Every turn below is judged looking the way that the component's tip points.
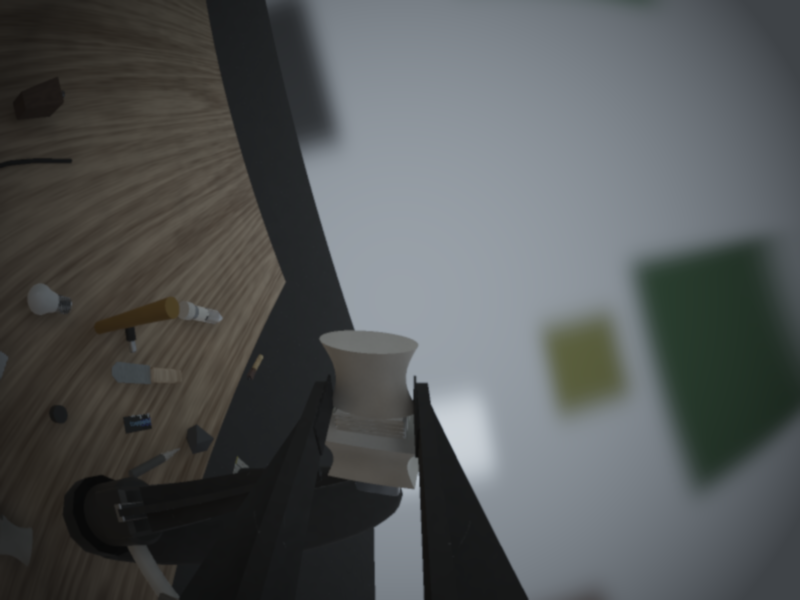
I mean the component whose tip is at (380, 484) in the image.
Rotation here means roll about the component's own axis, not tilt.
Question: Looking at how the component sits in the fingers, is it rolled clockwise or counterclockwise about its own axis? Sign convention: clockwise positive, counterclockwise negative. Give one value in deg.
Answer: 10
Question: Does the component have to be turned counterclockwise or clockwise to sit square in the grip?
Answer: counterclockwise
